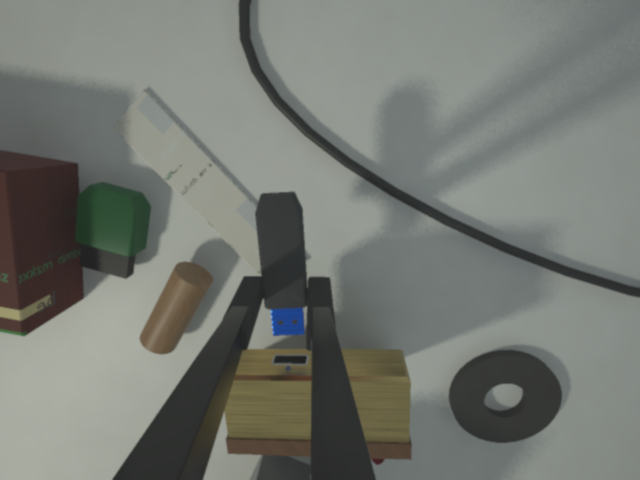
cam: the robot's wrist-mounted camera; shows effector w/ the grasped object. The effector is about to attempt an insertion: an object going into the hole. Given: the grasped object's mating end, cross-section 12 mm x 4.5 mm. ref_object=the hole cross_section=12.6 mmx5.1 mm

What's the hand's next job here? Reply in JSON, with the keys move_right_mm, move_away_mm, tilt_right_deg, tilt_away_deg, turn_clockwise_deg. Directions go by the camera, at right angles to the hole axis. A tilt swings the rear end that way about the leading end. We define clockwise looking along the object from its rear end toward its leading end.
{"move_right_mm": -0.4, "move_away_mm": -3.5, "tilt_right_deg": 0, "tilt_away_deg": 0, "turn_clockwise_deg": 5}
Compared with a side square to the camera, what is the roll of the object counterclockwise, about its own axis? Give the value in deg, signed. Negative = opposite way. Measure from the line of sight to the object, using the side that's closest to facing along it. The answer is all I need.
-6
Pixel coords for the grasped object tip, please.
(289, 332)
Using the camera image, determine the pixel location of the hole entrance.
(290, 359)
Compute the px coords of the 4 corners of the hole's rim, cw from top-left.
(275, 355), (307, 355), (305, 363), (272, 363)
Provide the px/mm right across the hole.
2.6
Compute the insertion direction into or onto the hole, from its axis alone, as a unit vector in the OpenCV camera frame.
[0.05, 0.96, 0.28]
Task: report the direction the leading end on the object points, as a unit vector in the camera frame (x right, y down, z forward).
[0.05, 0.96, 0.28]
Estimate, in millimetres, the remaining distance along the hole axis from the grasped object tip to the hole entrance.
9.7 mm
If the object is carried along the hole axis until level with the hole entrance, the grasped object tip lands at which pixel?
(291, 354)
